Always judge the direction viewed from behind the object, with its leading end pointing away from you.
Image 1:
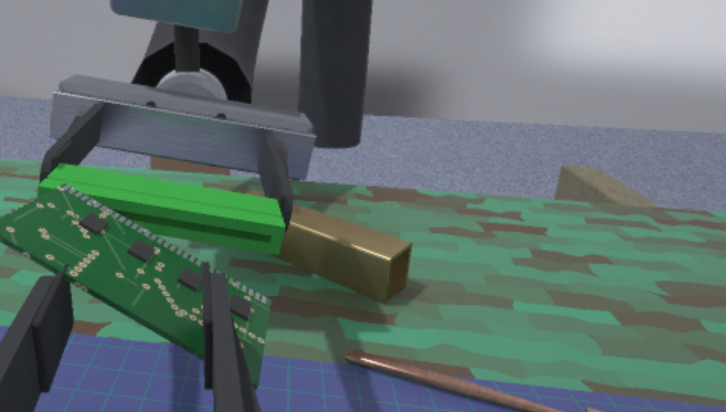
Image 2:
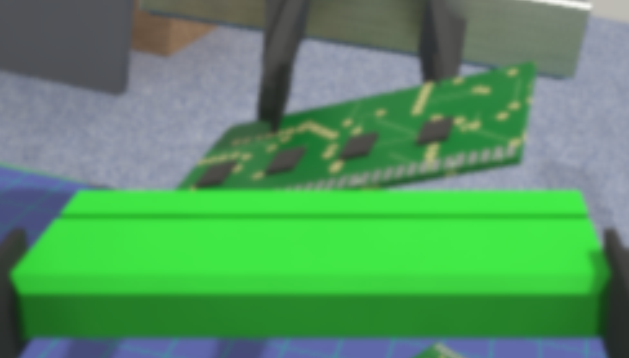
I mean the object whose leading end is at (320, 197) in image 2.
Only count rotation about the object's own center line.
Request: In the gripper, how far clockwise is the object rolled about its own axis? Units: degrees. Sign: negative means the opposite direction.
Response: 28
